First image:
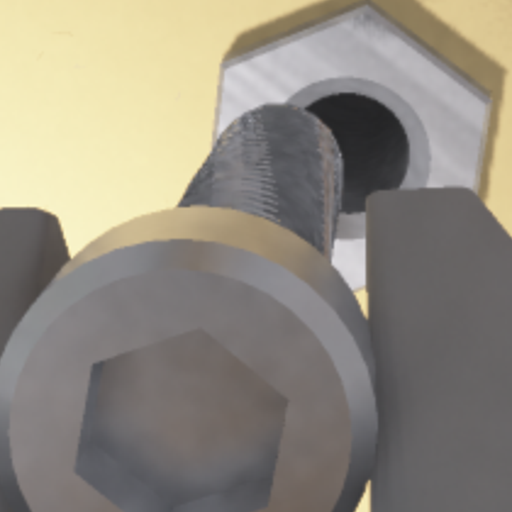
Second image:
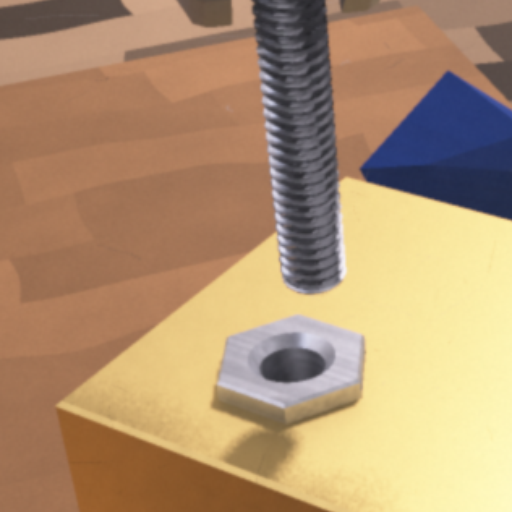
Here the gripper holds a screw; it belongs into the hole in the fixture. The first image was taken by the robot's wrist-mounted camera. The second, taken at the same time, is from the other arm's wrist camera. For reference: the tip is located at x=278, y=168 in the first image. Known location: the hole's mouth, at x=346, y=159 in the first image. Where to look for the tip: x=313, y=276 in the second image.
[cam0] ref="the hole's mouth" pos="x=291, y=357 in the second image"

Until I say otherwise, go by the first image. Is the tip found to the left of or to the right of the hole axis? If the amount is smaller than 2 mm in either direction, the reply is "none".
left
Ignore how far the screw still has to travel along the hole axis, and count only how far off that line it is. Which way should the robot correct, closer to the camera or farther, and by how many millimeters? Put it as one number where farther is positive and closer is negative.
+2.5 mm
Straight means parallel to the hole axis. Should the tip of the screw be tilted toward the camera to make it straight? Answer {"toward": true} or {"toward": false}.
{"toward": true}
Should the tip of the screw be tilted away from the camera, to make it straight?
No
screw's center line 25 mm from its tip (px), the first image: x=245, y=257
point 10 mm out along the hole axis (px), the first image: x=341, y=202
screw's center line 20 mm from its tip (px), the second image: x=300, y=131
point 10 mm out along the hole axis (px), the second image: x=284, y=289
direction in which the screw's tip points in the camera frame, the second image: [0.06, 0.65, 0.76]
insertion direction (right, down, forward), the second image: [0.06, 0.73, 0.68]
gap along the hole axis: 13.4 mm
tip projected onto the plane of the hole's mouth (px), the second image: x=321, y=368
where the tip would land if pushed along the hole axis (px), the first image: x=291, y=113
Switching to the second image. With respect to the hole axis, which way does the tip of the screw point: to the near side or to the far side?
far side
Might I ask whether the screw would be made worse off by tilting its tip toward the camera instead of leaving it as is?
No
